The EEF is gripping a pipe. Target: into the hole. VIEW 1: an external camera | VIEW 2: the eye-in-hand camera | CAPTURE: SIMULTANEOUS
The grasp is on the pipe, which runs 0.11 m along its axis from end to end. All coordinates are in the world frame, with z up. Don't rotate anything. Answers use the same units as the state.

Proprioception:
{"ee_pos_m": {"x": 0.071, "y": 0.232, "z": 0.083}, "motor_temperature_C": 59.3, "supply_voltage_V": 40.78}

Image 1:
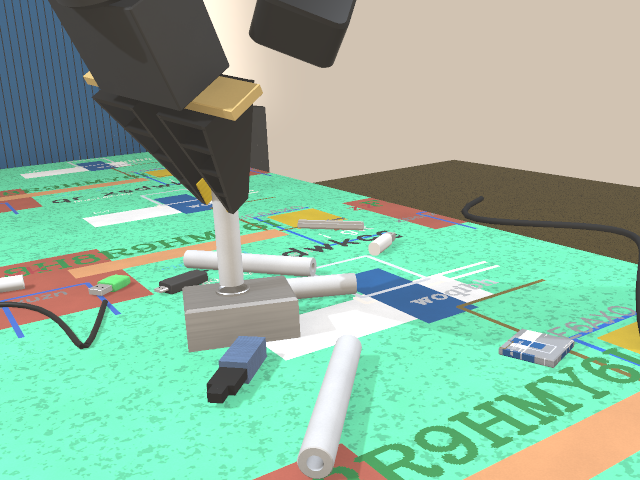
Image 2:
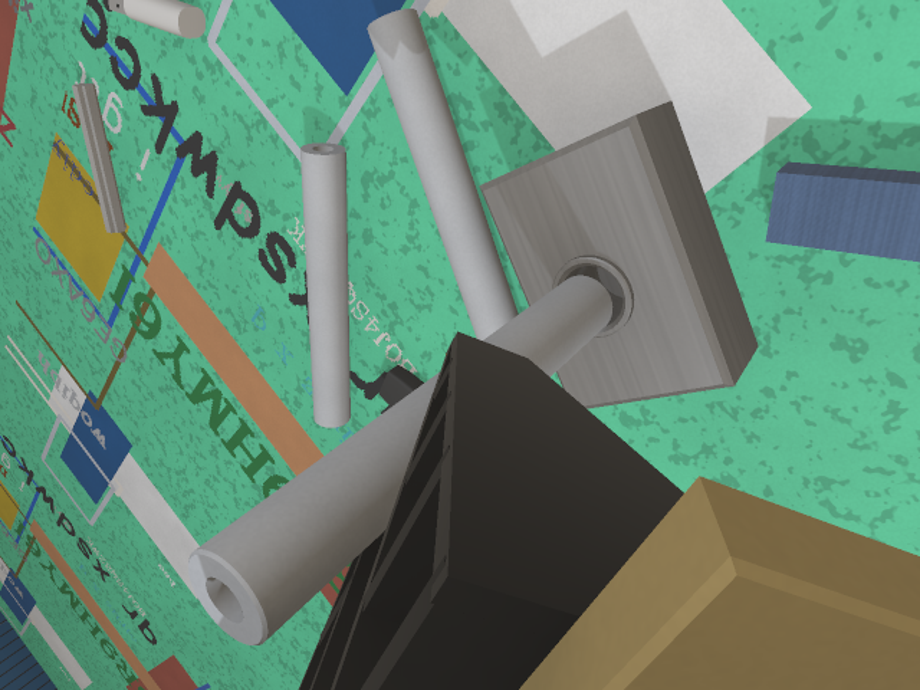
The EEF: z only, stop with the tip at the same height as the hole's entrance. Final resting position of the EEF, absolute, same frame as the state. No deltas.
{"x": 0.071, "y": 0.232, "z": 0.080}
